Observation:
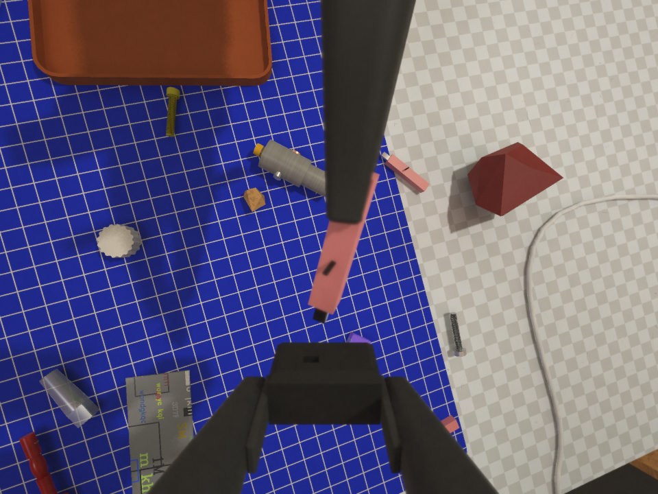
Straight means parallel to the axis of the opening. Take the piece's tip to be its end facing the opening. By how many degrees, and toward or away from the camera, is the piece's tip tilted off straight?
13 degrees, away from the camera.
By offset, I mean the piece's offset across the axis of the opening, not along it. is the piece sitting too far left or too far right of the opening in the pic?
too far right
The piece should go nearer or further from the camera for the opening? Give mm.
Nearer, 10.4 mm.
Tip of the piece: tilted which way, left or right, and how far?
13° to the left
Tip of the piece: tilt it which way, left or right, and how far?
13° to the right
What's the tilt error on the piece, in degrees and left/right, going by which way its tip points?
13° left
